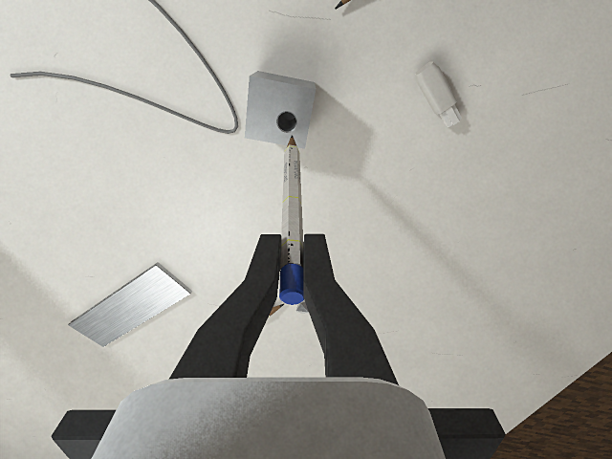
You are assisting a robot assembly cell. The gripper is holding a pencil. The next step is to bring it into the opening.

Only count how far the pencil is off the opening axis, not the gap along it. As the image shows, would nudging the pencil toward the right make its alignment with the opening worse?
Yes
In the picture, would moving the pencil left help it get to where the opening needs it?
Yes
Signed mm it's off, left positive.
-4 mm
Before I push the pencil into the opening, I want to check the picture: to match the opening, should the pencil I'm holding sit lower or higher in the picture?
higher
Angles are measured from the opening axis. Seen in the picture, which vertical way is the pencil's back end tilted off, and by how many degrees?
Down, 11°
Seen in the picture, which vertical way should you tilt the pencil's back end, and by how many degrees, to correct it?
Up, 11°
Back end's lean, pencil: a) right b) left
a
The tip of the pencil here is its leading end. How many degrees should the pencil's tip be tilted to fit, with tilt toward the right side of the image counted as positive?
2°
